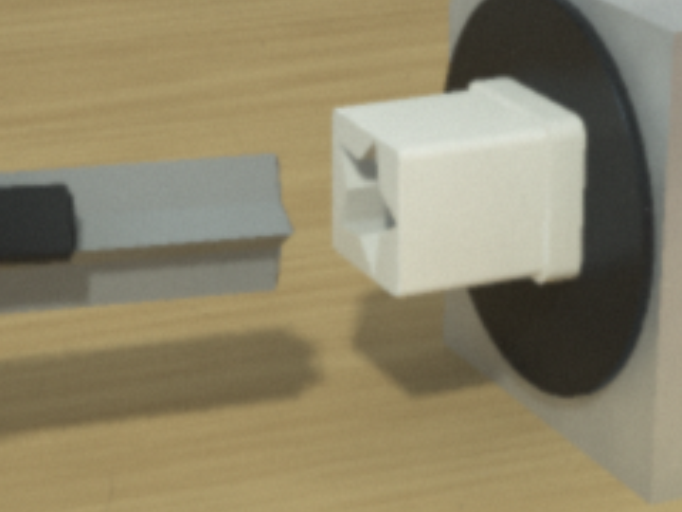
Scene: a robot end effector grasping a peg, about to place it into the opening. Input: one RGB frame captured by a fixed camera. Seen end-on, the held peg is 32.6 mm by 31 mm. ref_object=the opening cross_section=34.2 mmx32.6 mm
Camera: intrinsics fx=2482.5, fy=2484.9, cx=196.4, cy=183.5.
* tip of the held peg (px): (272, 216)
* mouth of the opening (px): (364, 201)
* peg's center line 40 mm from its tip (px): (107, 229)
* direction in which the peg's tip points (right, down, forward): [0.95, -0.07, 0.30]
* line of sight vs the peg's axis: 71°
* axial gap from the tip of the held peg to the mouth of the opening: 25.3 mm
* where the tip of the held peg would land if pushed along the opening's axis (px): (370, 202)
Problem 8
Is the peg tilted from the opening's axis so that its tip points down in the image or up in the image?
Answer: down
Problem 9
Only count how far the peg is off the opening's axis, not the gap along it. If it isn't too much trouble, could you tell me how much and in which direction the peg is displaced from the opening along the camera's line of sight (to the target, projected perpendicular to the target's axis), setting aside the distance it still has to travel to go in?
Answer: 3.5 mm toward the camera
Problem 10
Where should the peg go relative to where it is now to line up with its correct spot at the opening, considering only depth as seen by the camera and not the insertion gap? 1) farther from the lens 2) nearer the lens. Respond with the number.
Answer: 1
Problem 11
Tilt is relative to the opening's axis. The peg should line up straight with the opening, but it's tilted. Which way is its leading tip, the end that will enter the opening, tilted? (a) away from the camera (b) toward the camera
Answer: b
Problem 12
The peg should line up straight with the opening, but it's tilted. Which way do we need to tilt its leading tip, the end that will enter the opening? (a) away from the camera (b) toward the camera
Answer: a
